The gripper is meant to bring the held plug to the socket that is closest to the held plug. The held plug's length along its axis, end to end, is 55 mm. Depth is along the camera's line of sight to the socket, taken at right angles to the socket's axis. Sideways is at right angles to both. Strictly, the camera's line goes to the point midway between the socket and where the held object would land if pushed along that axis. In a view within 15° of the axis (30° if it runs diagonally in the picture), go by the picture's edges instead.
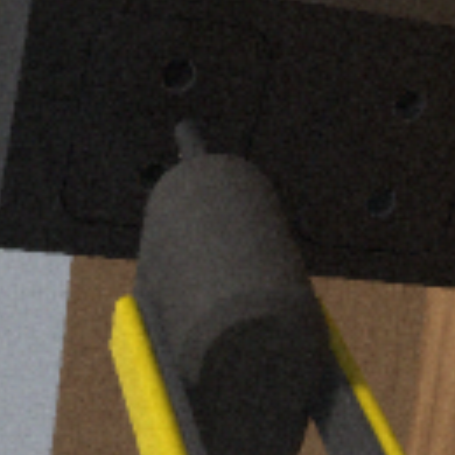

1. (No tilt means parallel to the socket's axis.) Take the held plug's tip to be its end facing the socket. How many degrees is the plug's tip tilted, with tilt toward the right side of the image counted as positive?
4°

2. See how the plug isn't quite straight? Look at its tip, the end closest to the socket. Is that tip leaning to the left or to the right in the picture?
Right

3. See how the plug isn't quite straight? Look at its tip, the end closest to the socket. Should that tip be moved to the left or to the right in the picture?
Left

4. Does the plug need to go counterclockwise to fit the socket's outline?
No

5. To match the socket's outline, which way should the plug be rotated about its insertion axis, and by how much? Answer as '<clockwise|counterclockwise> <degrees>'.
clockwise 5

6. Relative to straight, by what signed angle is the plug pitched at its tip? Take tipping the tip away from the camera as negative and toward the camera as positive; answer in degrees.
+2°

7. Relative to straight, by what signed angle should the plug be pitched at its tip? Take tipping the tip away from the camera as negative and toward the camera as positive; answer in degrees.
-2°

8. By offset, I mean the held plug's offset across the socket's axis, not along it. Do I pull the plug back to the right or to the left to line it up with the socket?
right

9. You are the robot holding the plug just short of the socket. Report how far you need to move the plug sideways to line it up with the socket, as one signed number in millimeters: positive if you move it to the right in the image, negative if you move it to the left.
+2.2 mm

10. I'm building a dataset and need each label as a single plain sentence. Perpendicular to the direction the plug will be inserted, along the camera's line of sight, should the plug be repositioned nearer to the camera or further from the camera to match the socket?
It should be repositioned nearer to the camera.

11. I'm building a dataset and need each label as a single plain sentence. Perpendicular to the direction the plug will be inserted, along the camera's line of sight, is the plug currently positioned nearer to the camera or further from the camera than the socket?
It is positioned further from the camera.

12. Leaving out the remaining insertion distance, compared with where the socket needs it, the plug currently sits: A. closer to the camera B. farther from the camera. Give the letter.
B
